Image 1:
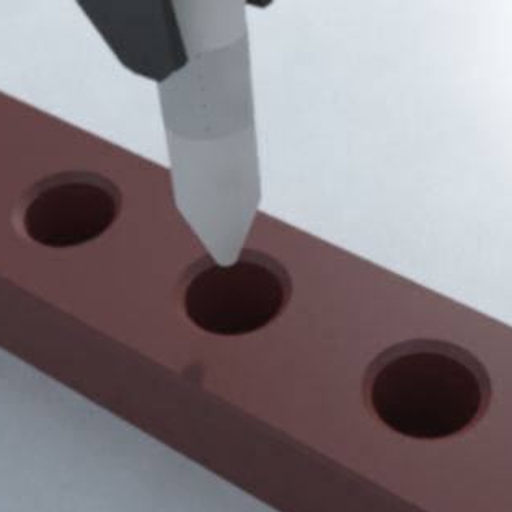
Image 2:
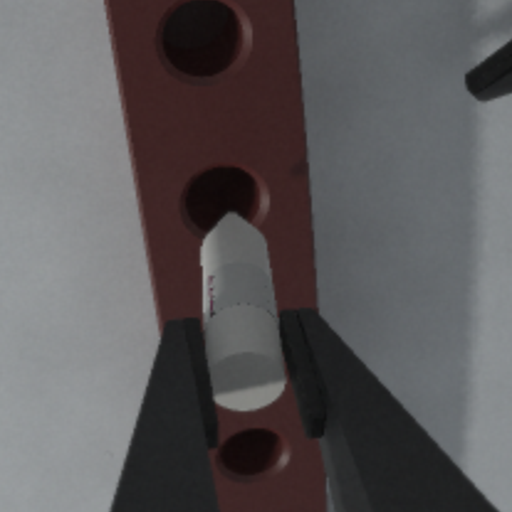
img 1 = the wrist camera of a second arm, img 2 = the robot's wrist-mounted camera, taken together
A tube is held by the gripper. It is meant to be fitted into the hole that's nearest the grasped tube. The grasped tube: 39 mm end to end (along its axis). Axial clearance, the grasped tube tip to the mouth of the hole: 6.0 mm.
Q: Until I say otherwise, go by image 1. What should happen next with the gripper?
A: Tilt the tube's rear end 8° toward the camera, pivoting on its leading end. Then slide it straight in.
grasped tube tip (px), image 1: (226, 259)
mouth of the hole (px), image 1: (232, 291)
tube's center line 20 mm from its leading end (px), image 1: (208, 111)
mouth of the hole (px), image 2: (224, 203)
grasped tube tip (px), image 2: (231, 219)
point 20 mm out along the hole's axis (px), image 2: (244, 262)
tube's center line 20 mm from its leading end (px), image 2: (238, 292)
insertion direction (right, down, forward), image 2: [-0.08, -0.40, 0.91]
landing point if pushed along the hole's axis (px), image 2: (225, 203)
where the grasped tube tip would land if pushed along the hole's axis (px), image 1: (232, 292)
